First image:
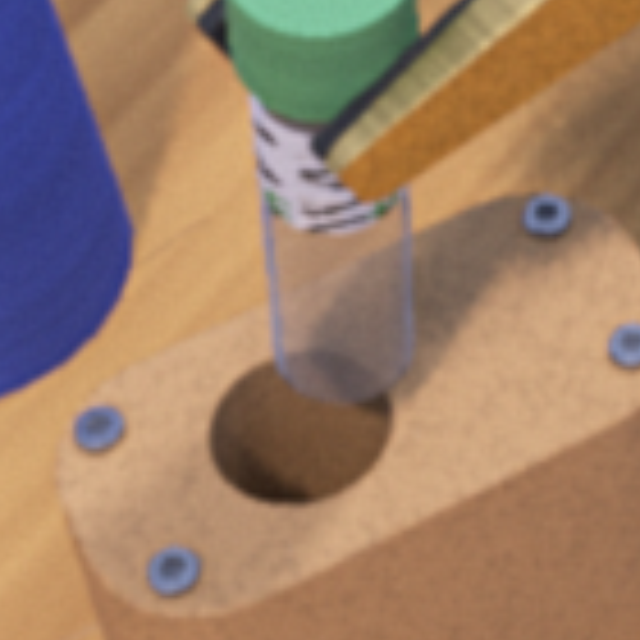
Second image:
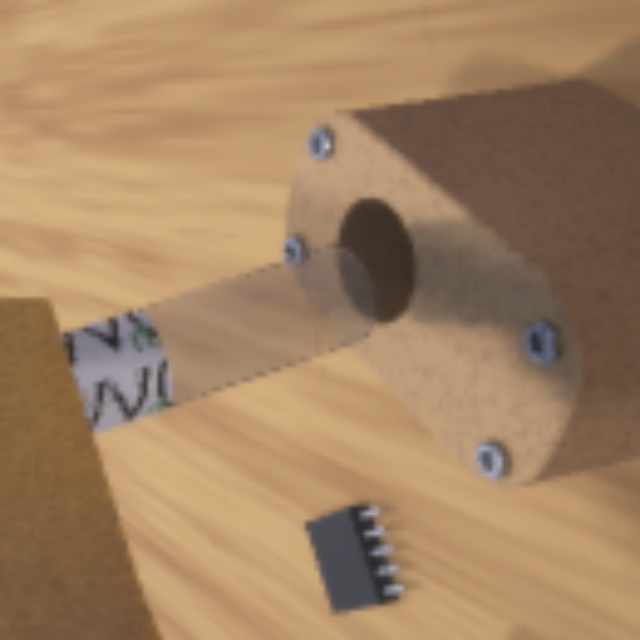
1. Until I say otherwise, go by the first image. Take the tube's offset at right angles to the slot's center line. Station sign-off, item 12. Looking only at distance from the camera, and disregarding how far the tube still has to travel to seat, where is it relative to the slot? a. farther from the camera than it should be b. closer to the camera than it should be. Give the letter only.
a

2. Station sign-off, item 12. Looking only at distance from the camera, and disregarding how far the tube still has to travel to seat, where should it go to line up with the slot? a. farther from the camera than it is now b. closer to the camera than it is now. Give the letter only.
b

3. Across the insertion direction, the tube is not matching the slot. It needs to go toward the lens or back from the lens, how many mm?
Toward the lens, 1.5 mm.

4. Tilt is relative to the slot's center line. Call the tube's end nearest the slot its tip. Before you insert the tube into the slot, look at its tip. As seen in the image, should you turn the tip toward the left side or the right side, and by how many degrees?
The right side, 4 degrees

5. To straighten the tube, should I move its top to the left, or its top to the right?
Top to the left

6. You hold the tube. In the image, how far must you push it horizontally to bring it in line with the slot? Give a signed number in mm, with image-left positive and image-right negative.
+5.0 mm

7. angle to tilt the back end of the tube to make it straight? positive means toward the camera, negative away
-7°

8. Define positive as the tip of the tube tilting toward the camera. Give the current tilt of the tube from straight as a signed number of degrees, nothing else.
-7
